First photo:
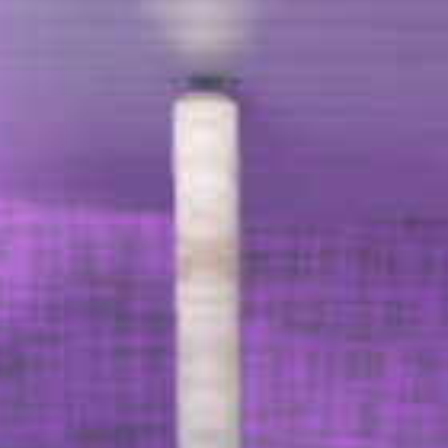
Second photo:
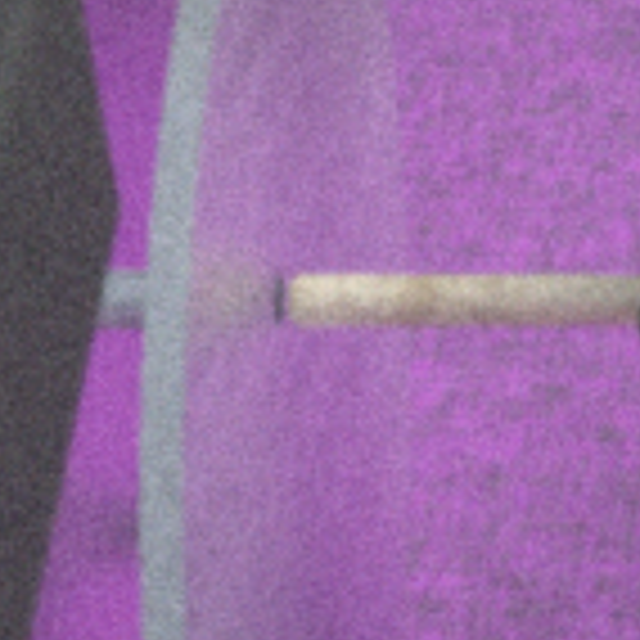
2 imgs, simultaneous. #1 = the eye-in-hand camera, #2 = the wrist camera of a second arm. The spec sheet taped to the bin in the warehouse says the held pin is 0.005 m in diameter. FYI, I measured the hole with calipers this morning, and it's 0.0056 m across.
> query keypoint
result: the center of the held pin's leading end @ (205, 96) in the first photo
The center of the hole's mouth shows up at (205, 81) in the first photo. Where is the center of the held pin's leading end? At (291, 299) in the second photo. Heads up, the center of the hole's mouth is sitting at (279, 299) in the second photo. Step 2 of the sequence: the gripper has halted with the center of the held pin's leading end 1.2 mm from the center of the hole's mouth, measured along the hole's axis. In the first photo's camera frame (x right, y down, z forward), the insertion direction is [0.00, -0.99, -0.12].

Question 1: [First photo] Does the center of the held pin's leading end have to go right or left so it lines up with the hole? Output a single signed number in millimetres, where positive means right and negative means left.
0
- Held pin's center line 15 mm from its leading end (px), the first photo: (207, 287)
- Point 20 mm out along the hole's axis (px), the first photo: (207, 336)
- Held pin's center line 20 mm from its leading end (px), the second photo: (496, 300)
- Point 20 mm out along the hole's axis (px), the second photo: (484, 300)
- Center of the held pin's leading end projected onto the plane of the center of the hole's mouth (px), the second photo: (279, 299)
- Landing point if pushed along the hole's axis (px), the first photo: (205, 81)
